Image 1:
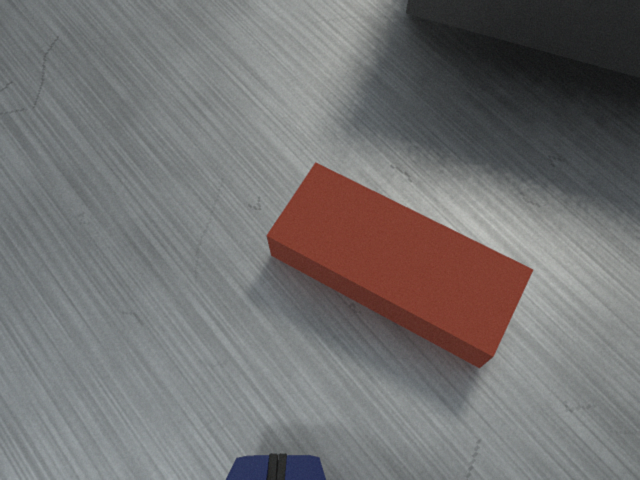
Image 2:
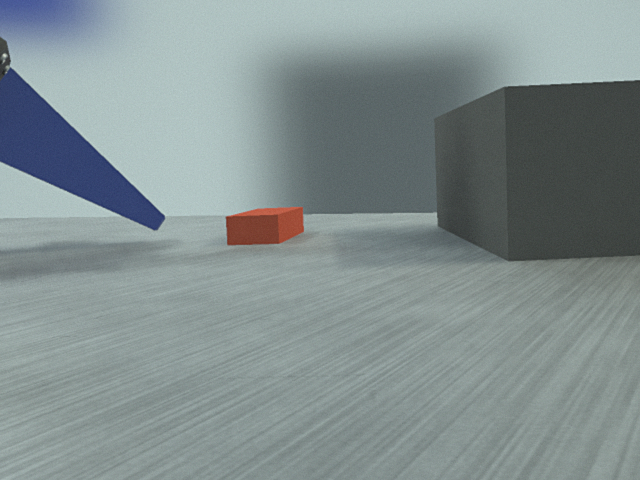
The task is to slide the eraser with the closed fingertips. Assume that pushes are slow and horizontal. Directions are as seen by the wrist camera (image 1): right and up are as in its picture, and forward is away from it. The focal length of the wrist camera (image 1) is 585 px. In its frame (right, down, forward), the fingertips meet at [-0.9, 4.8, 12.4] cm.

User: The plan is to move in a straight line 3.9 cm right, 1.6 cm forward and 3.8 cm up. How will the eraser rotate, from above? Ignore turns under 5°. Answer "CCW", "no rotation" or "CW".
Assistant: CCW
